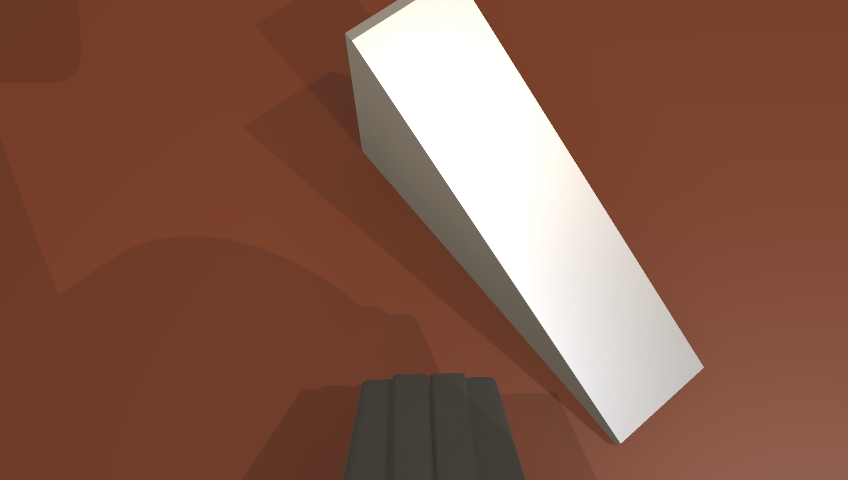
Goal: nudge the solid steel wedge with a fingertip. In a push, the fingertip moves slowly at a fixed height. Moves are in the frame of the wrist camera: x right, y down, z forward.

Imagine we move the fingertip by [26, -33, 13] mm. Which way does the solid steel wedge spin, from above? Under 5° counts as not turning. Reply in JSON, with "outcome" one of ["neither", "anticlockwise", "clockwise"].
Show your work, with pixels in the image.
The push goes from [428, 419] to [558, 239].
In the image, it goes mostly up.
The center of mass is at [491, 186].
The push's line passes right of the center of mass.
Pushing up, right of the center of mass, turns it counterclockwise.
Answer: {"outcome": "anticlockwise"}
